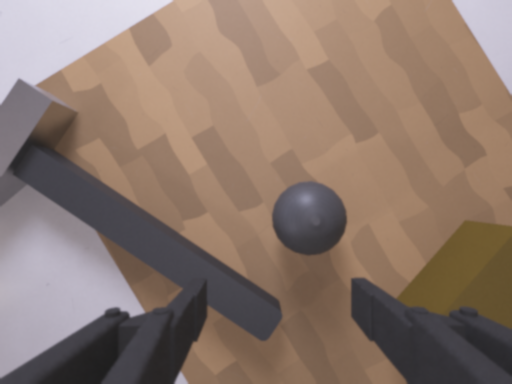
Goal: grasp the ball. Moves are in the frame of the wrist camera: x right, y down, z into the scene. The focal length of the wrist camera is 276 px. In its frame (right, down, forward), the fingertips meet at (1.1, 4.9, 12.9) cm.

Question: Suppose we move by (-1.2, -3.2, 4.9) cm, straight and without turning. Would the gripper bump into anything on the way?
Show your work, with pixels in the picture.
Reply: Path of the gripper's tip: (279, 297) to (253, 218)
Height above the table: 9.3 cm to 4.4 cm
After 5.1 cm, a finger hits the ball at (312, 221).
Answer: Yes

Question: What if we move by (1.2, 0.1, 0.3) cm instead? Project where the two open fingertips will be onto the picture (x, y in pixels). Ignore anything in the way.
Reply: (233, 298) and (374, 297)

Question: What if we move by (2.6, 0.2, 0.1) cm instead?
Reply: (262, 300) and (405, 300)
